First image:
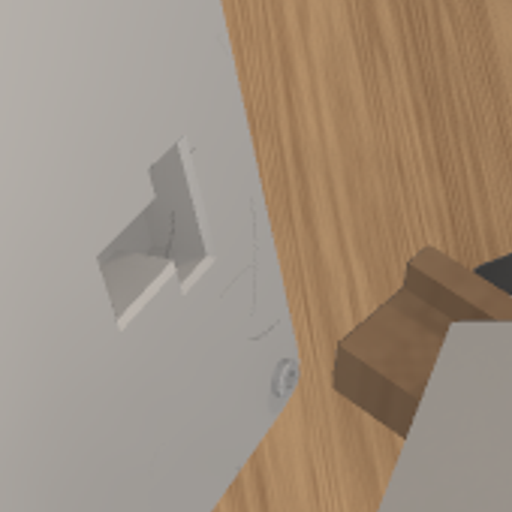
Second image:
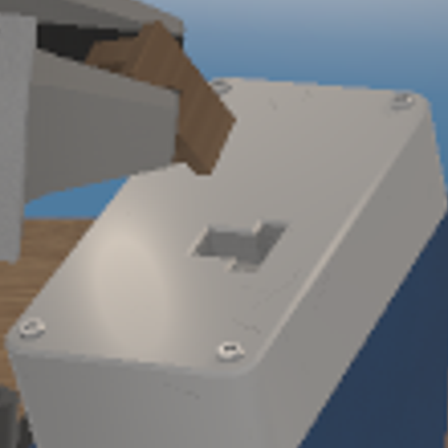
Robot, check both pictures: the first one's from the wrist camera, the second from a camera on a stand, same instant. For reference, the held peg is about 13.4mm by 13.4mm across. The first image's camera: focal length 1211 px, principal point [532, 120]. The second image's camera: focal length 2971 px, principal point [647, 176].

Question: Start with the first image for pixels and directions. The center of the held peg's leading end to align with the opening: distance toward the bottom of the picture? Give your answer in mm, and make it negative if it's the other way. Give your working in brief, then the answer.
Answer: Tip at [376, 325], opening at [157, 244]
Gap along the axis ≈ 24.6 mm
Pushed straight in, it lands at [166, 282]
Its miss has a component of 36.0 px toward the bottom of the picture
Scale that way ≈ 9.74 px/mm
Offset = 36.0 / 9.74 = 3.7 mm
=> -3.7
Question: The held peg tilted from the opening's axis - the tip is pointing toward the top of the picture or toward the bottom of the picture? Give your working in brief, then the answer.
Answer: Tip at [376, 325]
10 mm back along its center line: [457, 379]
If it were straight, that would be at [470, 344]
The difference has a component of 37.2 px toward the bottom of the picture
At about 10.6 px/mm, that's 37.2 / 10.6 = 3.5 mm
Its rear end leans asin(3.5 / 10) = 20° that way, so its tip points toward the top of the picture
=> Up
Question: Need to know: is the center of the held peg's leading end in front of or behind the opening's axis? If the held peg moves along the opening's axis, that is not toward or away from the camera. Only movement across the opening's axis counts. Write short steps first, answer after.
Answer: The first image: tip at [376, 325], opening at [157, 244]
The second image: tip at [195, 150], opening at [234, 243]
Let g be the gap along the axis, d the offset away from the first image's camera, and s the offset downward in the first image
s ≈ 3.7 mm
In the first image it looks 22.1 mm out along the axis: 0.83 g + 0.56 d - 0.01 s = 22.1
In the second image it looks 18.3 mm out along the axis: 0.83 g - 0.54 d - 0.12 s = 18.3
Solving: g = 24.6 mm, d = 3.1 mm
=> Behind
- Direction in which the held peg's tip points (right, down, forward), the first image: [-0.82, -0.47, 0.34]
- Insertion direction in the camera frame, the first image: [-0.94, -0.13, 0.31]
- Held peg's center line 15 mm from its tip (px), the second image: [153, 97]
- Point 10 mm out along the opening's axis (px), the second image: [224, 200]
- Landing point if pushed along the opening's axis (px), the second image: [222, 258]
